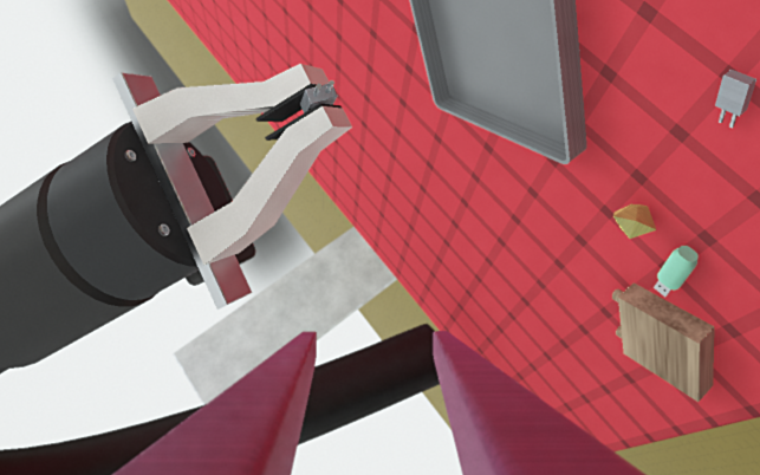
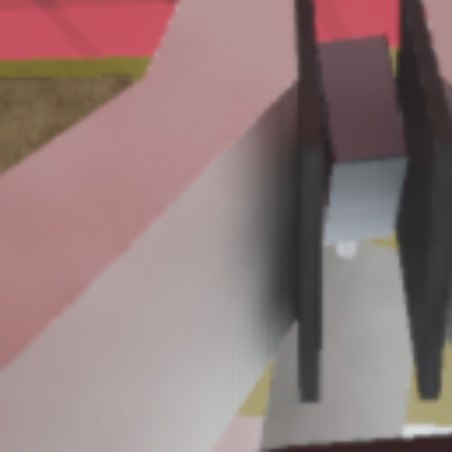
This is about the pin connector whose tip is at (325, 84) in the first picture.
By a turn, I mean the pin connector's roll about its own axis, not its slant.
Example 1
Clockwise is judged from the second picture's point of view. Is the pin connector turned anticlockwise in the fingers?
Yes

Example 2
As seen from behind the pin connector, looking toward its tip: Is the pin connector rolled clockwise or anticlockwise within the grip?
Anticlockwise
